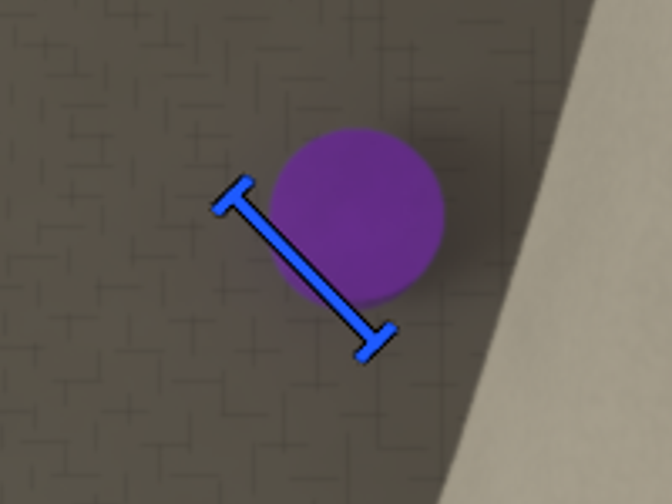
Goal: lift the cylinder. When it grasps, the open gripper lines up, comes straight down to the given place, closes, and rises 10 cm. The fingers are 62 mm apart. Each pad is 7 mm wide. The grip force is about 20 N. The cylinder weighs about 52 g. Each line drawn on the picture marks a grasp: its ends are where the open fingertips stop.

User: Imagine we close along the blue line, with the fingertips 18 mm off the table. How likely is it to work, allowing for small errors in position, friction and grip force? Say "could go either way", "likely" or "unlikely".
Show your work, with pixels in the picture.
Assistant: Open fingertips: (232, 195) and (375, 342)
Way in: clear.
The fingers overlap it by 10 mm from their tips.
They meet a corner or a slope.
That's too steep for friction to hold.
Answer: unlikely
